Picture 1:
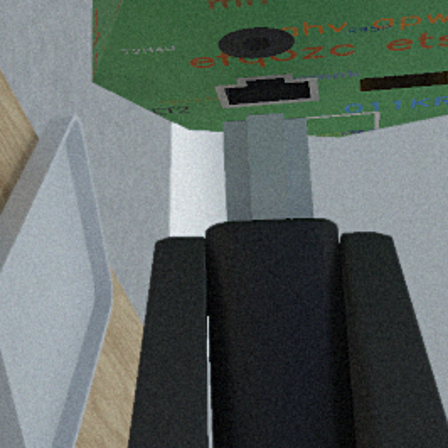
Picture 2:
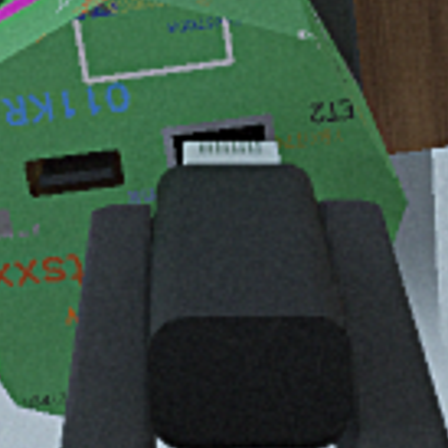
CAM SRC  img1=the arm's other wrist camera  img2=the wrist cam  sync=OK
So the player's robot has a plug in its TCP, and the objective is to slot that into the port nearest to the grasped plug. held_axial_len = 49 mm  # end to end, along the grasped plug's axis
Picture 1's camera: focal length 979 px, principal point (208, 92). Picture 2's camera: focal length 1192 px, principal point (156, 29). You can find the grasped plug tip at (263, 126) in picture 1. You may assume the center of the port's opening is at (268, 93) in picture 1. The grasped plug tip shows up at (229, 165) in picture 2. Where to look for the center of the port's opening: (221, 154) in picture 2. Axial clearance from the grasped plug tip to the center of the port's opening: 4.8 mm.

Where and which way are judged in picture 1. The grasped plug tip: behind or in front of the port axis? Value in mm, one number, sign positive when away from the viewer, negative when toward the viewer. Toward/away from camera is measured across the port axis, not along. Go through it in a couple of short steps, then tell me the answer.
Picture 1: tip at (263, 126), port at (268, 93)
Picture 2: tip at (229, 165), port at (221, 154)
Let g be the gap along the axis, d the offset away from picture 1's camera, and s the offset to the right in picture 1
s ≈ -0.9 mm
In picture 1 it looks 4.6 mm out along the axis: 0.94 g + 0.35 d = 4.6
In picture 2 it looks 1.5 mm out along the axis: 0.38 g - 0.93 d = 1.5
Solving: g = 4.8 mm, d = 0.3 mm
Final answer: 0.3

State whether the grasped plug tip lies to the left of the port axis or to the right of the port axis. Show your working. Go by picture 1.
Tip at (263, 126), port at (268, 93)
Gap along the axis ≈ 4.8 mm
Pushed straight in, it lands at (261, 94)
Its miss has a component of 6.5 px to the left
Scale that way ≈ 6.98 px/mm
Offset = 6.5 / 6.98 = 0.9 mm
Final answer: Left

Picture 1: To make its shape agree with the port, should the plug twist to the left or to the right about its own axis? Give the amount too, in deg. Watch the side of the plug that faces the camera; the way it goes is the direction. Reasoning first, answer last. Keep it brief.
Across its tip, its midline runs from (222, 127) to (304, 124)
Matched to the port, that would run from (223, 129) to (304, 122)
So it's rolled about 7° to the right
Final answer: Left, 7°

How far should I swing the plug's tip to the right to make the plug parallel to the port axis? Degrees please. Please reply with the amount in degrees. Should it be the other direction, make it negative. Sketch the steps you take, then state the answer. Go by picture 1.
Tip at (263, 126)
30 mm back along its center line: (276, 343)
If it were straight, that would be at (276, 343)
The difference has a component of 0.0 px to the left
At about 7.65 px/mm, that's 0.0 / 7.65 = 0.0 mm
Its tail end leans asin(0.0 / 30) = 0° that way
Final answer: 0

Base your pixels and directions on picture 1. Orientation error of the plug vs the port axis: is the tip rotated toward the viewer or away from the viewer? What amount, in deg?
0°

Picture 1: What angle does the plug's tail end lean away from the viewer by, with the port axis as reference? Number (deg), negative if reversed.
0

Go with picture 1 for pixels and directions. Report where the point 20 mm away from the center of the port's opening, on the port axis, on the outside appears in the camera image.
(276, 230)

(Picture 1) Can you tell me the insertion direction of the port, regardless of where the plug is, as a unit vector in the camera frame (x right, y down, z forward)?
[-0.04, -0.93, 0.36]

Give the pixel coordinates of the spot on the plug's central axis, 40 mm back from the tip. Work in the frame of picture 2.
(244, 332)

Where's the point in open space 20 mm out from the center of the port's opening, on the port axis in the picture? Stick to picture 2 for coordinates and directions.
(226, 221)

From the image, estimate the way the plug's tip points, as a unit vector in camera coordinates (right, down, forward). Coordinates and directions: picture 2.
[0.02, -0.28, 0.96]

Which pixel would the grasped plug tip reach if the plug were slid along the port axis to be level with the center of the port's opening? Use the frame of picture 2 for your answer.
(228, 151)

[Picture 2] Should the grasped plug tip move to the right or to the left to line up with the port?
Left

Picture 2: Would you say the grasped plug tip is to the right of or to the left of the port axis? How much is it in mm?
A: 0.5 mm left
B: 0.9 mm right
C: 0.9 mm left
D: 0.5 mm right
B
